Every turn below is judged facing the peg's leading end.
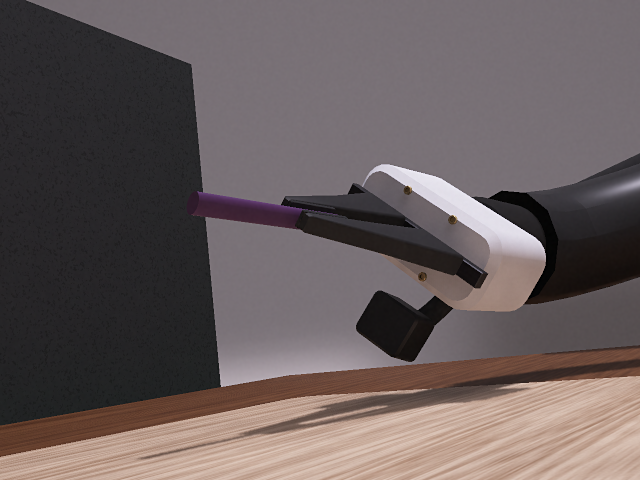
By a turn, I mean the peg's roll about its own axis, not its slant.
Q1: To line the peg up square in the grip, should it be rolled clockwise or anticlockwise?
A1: clockwise
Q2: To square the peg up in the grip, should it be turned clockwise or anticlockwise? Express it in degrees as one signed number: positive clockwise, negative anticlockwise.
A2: +6
